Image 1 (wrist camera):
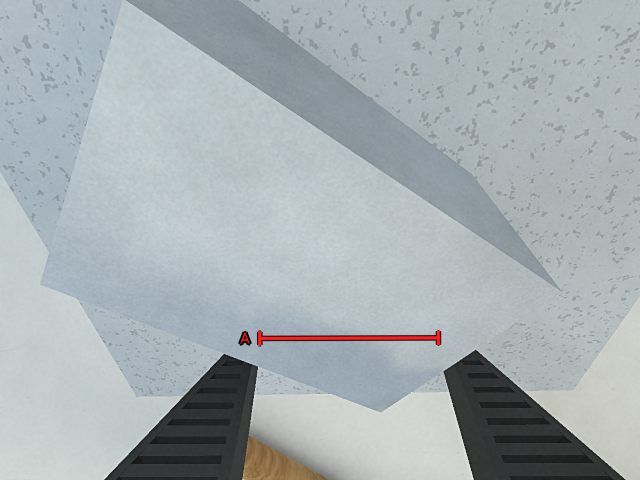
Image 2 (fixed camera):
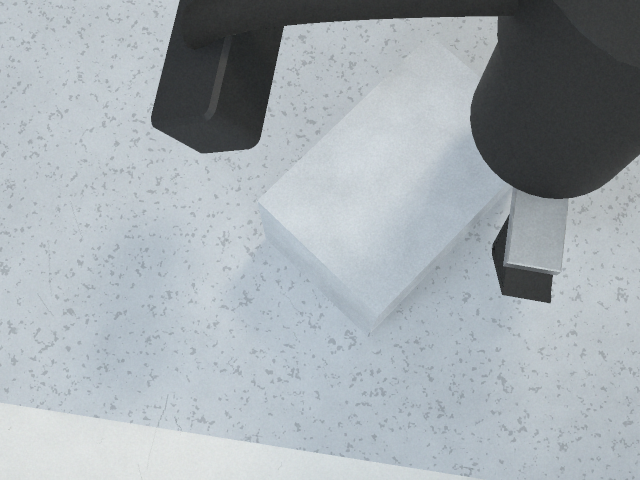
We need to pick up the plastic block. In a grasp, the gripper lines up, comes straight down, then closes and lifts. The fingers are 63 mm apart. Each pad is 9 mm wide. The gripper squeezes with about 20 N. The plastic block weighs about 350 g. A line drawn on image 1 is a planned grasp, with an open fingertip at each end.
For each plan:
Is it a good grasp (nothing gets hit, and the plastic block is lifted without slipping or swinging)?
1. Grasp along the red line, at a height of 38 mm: No
